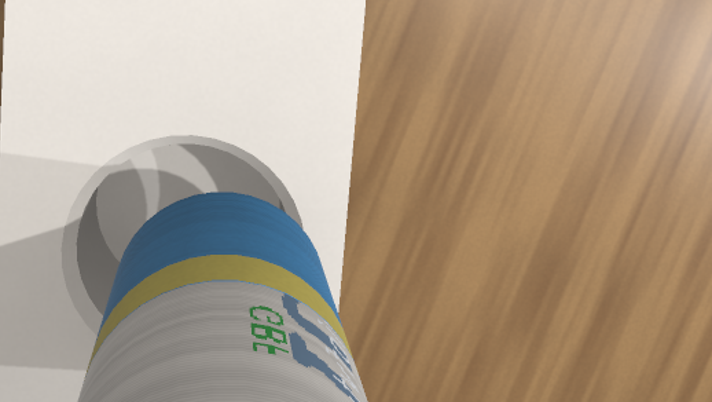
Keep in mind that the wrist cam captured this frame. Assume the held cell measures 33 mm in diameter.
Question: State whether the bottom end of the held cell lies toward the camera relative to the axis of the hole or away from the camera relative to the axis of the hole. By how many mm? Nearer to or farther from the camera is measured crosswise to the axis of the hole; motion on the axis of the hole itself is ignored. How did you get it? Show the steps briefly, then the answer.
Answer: Tip at (220, 293), hole at (184, 254)
Gap along the axis ≈ 3.5 mm
Pushed straight in, it lands at (220, 281)
Its miss has a component of 27.0 px away from the camera
Scale that way ≈ 5.96 px/mm
Offset = 27.0 / 5.96 = 4.5 mm
Answer: 4.5 mm away
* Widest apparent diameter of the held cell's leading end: 210 px
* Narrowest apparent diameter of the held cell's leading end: 200 px
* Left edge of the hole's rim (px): (74, 253)
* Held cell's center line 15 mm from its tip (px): (221, 352)
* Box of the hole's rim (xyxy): [74, 147, 293, 357]
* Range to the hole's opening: 11.4 cm
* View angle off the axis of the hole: 26 degrees
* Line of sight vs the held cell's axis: 29 degrees
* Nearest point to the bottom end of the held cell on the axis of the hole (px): (183, 265)
